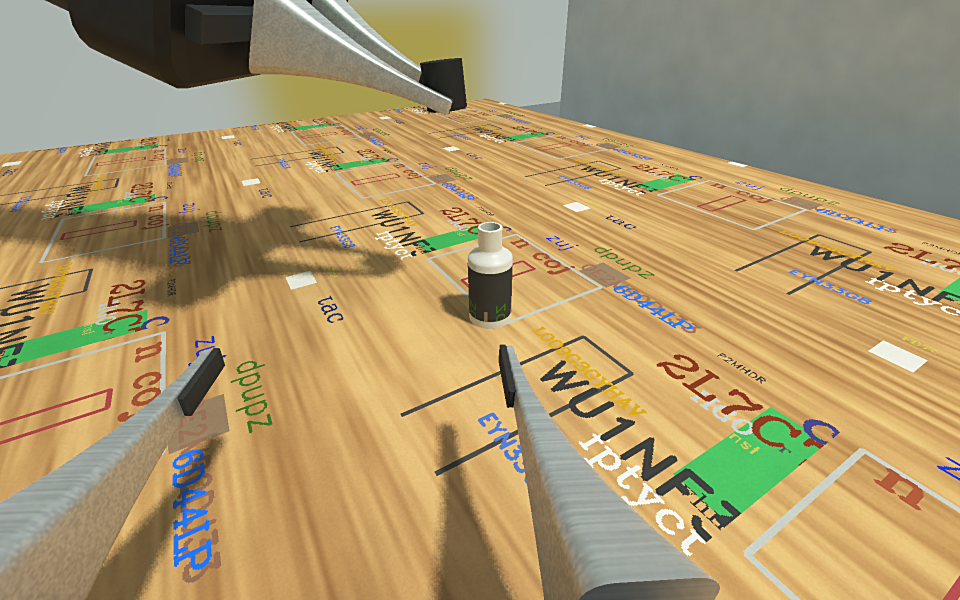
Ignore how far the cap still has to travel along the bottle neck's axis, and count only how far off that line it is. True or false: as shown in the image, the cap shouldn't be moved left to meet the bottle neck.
True

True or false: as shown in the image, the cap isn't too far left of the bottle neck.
False

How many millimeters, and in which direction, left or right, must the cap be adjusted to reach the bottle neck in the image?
16.7 mm, right

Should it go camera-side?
Yes.

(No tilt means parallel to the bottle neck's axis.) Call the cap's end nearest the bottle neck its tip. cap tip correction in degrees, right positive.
-5

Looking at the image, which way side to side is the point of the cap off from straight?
Right
